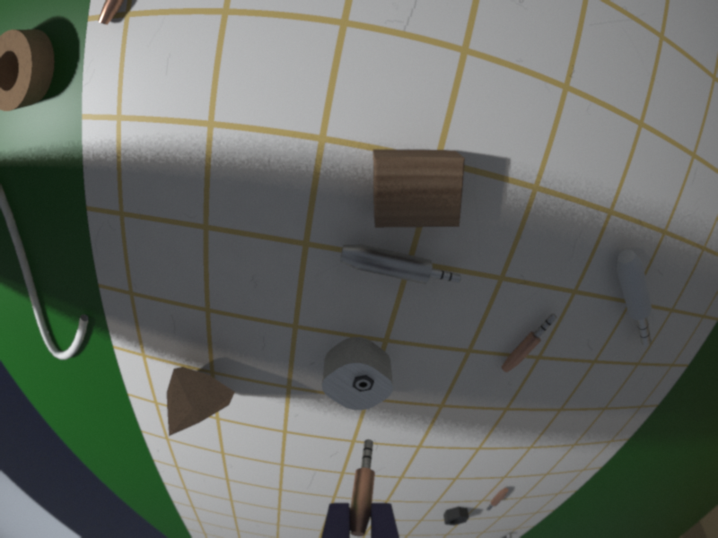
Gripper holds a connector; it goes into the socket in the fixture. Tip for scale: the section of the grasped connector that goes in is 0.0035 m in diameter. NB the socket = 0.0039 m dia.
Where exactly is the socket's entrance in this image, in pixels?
[363, 384]
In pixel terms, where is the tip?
[368, 440]
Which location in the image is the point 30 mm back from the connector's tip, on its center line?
[360, 512]
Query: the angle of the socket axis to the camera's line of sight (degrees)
47.2°
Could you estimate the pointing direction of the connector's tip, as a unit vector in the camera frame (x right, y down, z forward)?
[0.11, -0.47, 0.88]
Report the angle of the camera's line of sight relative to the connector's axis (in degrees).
55.6°
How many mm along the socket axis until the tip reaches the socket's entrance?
31 mm
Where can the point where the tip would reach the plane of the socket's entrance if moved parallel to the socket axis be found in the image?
[367, 382]
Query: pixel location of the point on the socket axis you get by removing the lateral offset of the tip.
[363, 443]
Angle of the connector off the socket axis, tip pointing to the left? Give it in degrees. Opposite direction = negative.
-6.0
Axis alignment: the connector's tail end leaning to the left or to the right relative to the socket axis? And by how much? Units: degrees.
left, 6.0°
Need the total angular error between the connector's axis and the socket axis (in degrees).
6.1°
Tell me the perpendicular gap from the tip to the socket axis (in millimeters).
2 mm
